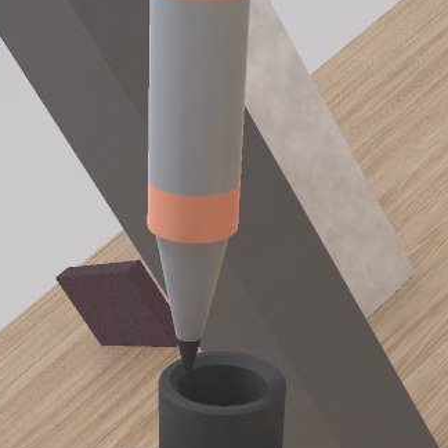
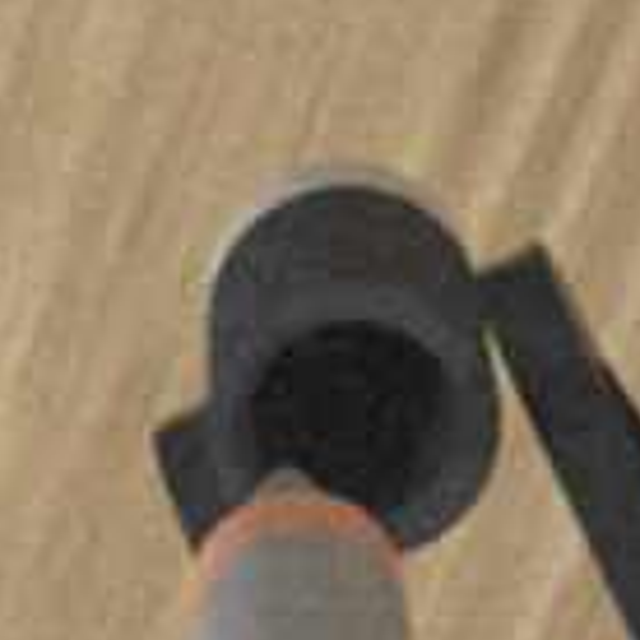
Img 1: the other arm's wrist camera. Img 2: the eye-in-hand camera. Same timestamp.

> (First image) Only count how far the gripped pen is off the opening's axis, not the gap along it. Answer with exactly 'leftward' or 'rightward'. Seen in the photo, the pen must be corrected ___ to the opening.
rightward

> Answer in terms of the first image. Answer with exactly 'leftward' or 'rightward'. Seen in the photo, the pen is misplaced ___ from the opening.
leftward
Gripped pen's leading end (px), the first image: (187, 370)
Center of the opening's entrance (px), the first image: (222, 379)
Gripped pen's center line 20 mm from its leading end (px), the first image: (192, 225)
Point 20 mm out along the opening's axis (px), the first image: (226, 235)
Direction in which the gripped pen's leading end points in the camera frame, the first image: [-0.02, 0.84, 0.54]
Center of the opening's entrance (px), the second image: (354, 426)
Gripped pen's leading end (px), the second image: (283, 470)
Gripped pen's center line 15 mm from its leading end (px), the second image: (293, 560)
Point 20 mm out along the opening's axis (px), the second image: (365, 545)
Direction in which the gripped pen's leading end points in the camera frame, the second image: [-0.01, -0.40, 0.92]
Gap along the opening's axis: 1.4 mm
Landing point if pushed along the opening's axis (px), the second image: (282, 462)
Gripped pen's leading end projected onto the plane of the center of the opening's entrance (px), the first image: (187, 379)
